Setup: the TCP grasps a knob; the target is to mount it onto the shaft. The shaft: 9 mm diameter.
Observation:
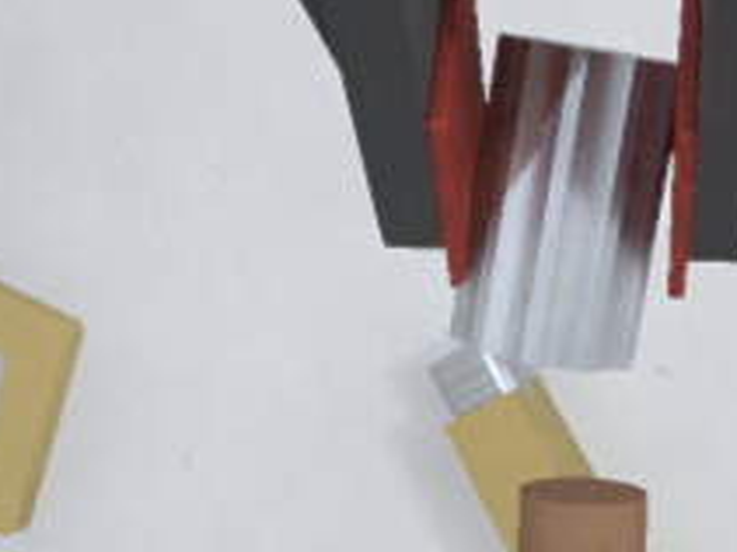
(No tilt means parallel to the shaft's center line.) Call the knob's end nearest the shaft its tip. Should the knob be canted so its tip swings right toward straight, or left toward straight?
Right
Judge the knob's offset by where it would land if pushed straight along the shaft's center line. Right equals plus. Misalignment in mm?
-3.5 mm
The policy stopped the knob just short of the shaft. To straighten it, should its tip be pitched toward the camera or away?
Its tip should be pitched toward the camera.
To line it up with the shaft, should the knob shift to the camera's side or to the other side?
the camera's side
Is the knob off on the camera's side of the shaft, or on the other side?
the other side
